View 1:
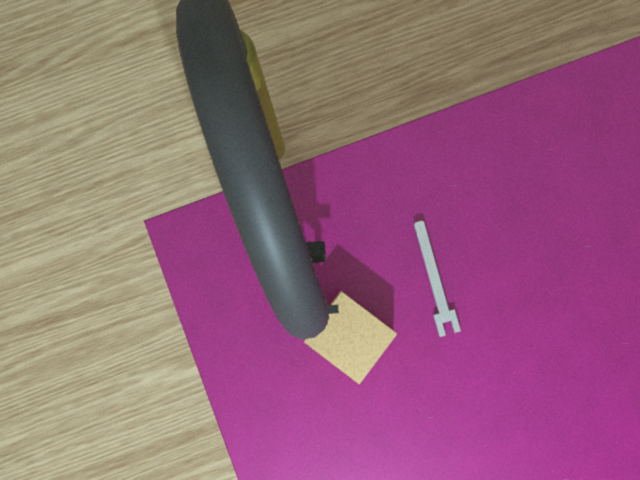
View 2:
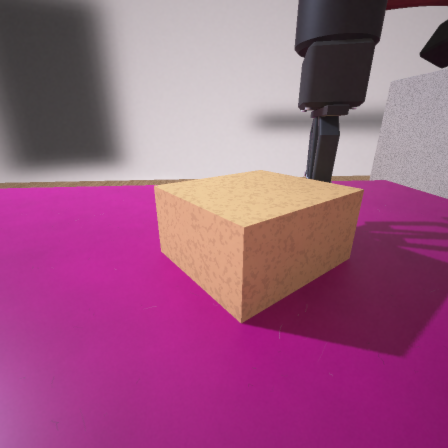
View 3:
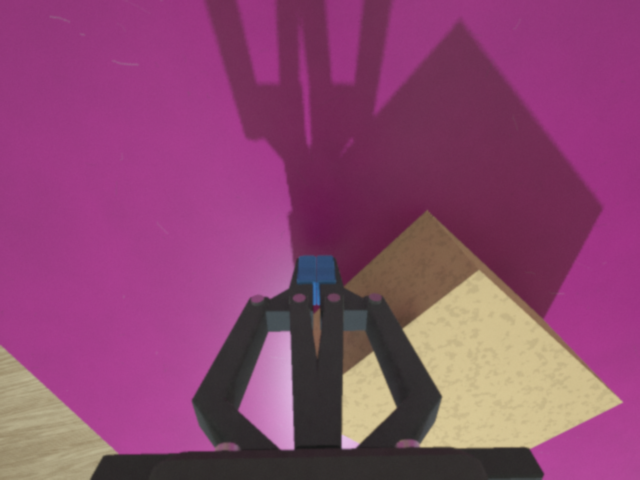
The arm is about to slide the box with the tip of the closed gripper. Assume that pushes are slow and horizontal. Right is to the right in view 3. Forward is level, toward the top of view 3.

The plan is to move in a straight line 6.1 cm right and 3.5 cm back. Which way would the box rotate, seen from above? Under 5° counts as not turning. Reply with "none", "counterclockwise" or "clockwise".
clockwise

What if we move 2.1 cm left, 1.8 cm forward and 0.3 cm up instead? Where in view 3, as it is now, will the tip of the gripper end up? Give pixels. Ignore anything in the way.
[267, 234]
